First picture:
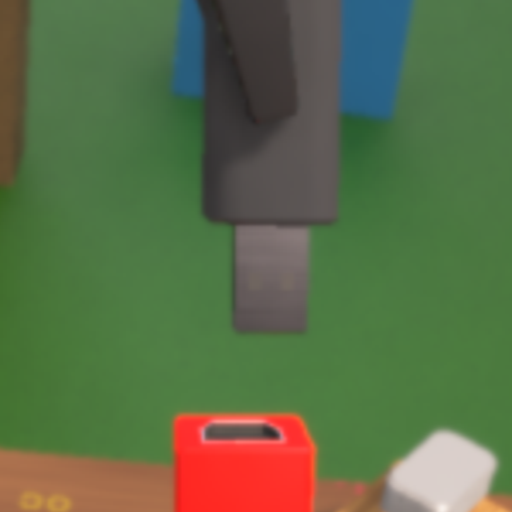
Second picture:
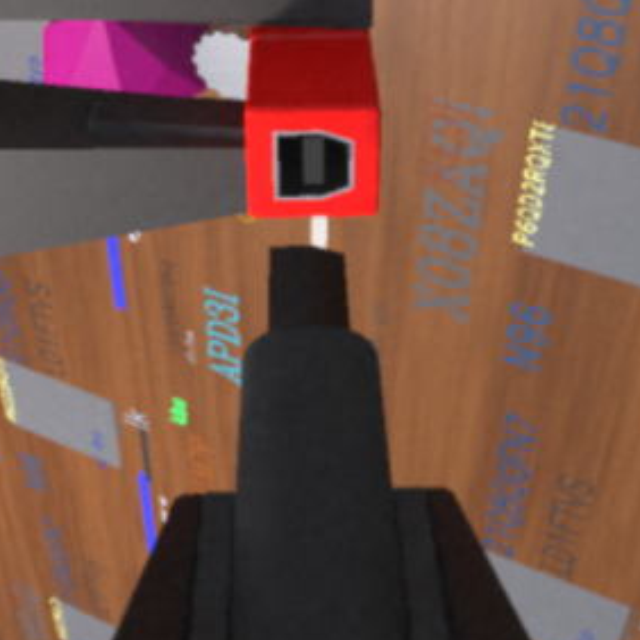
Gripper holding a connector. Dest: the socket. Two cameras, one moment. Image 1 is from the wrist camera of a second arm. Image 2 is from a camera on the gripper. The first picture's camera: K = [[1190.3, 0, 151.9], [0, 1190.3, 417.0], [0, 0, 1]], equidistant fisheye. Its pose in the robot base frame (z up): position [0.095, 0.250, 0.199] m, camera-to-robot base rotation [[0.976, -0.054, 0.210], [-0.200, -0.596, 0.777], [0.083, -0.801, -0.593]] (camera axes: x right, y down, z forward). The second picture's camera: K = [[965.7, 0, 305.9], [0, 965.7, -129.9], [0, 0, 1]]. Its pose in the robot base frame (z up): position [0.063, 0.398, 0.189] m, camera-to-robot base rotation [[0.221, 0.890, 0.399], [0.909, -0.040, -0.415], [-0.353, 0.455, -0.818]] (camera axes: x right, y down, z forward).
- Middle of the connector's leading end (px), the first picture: [267, 327]
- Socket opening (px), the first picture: [241, 431]
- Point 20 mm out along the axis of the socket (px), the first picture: [243, 258]
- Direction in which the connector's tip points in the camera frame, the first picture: [0.00, 0.97, 0.25]
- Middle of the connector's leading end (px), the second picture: [307, 274]
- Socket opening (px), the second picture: [313, 165]
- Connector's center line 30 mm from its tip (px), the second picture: [317, 614]
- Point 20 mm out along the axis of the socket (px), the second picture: [320, 318]
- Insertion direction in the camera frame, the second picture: [-0.02, -0.40, 0.91]
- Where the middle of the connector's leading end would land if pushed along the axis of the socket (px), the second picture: [304, 185]
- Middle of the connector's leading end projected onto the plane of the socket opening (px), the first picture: [265, 433]
